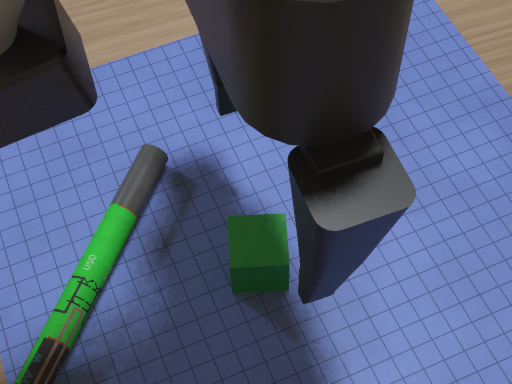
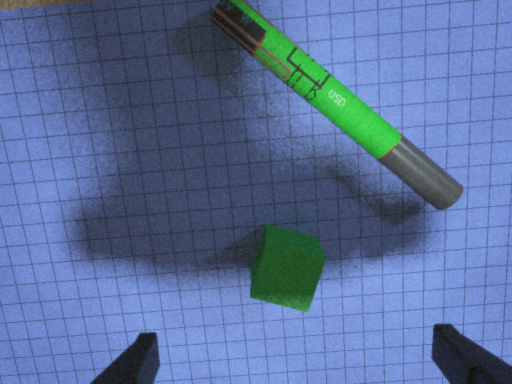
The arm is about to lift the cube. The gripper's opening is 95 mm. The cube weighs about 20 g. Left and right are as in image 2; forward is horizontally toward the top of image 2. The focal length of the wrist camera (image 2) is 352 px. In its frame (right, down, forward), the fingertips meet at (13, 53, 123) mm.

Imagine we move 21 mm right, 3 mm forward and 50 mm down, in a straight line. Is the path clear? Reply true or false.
true

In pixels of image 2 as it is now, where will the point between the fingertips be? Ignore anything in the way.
(327, 274)

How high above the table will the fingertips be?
18 mm

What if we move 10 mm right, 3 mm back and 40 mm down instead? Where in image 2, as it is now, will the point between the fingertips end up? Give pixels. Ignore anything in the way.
(308, 296)

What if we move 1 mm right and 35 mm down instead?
(289, 297)

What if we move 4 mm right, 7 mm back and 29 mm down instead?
(295, 318)

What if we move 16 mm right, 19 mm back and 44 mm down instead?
(318, 323)
